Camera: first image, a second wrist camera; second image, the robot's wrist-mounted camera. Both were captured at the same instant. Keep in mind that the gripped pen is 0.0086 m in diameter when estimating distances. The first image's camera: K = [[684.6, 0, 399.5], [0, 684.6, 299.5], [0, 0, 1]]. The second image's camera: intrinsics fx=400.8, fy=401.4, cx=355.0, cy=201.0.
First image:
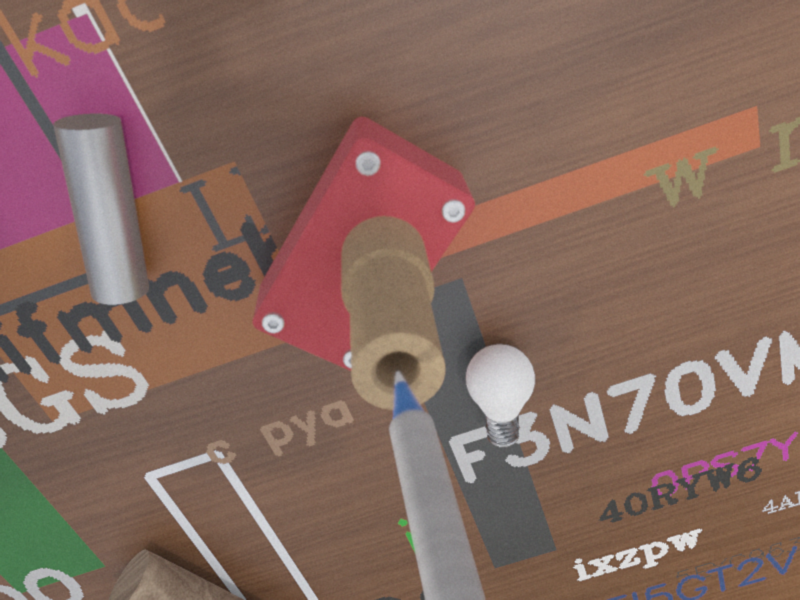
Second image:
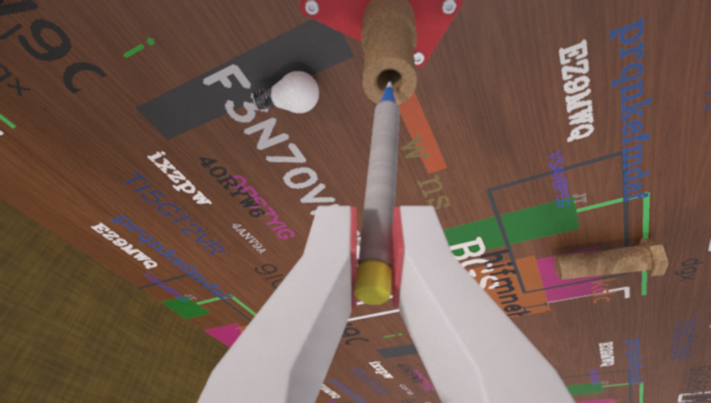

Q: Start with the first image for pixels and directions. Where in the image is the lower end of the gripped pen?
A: [397, 373]

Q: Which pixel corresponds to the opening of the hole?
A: [398, 372]

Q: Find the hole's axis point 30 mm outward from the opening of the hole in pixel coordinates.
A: [411, 473]

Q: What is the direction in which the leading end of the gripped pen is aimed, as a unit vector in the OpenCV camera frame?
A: [-0.16, -0.54, 0.82]

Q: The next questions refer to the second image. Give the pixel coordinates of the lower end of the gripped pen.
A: [389, 82]

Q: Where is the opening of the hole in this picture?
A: [389, 82]

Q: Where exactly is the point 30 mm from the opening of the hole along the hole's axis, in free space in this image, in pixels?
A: [390, 131]

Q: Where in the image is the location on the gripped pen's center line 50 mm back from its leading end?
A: [381, 184]

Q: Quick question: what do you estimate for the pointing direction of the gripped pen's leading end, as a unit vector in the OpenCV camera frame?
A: [0.10, -0.78, 0.62]

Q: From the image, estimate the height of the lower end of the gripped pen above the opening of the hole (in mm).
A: 0 mm

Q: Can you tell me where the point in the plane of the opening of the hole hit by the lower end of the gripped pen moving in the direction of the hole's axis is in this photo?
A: [389, 82]

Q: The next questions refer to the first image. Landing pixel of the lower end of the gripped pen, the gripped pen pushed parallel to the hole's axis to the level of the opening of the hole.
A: [397, 372]

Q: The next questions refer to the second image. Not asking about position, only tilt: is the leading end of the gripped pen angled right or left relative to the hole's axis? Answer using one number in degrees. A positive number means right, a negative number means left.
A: 3.4

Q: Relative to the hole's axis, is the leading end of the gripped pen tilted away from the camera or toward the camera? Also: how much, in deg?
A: toward, 5.1 degrees

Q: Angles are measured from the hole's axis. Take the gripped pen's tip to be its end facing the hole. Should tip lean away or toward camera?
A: away

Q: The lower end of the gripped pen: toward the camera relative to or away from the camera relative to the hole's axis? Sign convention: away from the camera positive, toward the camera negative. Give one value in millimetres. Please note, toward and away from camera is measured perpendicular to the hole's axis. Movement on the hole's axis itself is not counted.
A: 0
